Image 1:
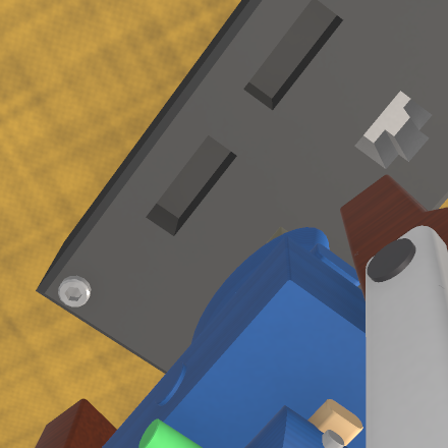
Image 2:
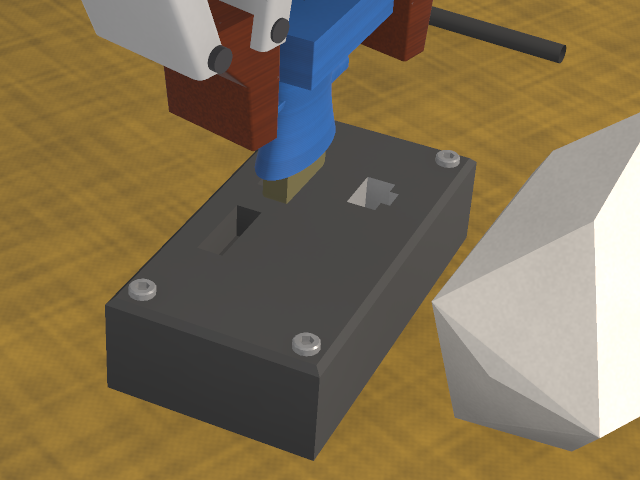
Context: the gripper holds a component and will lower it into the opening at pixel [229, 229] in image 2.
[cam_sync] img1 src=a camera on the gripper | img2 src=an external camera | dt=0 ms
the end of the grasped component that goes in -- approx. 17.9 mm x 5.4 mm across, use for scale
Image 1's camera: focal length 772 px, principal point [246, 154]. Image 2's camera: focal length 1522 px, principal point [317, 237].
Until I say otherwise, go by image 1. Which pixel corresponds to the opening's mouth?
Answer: [190, 186]

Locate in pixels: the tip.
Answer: [258, 277]

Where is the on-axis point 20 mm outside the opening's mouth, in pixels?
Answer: [179, 234]

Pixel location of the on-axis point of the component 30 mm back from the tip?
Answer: [257, 395]

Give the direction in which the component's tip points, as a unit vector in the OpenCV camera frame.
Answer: [0.02, -0.31, 0.95]

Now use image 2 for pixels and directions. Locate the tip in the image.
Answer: [294, 180]

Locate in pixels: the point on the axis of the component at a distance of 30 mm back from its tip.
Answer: [301, 51]

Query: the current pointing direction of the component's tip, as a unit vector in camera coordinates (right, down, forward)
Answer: [-0.06, 0.82, 0.57]

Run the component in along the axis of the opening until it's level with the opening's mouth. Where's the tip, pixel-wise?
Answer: [290, 247]

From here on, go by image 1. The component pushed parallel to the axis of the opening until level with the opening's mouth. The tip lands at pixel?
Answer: [258, 232]

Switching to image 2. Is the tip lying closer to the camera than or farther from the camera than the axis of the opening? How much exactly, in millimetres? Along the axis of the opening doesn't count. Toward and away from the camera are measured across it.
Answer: closer, 5.8 mm

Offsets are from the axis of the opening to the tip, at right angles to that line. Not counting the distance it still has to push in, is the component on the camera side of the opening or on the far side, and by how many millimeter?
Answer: On the camera side, 5.8 mm.

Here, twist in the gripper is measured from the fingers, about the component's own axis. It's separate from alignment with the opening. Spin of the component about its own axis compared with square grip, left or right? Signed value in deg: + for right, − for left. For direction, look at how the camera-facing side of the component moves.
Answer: 13

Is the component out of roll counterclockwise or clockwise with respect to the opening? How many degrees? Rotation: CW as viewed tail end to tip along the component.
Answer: clockwise, 1 degree

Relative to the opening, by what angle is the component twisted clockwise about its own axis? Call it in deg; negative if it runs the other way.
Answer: 1

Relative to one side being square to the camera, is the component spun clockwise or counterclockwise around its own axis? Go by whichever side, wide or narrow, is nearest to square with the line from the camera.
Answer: clockwise
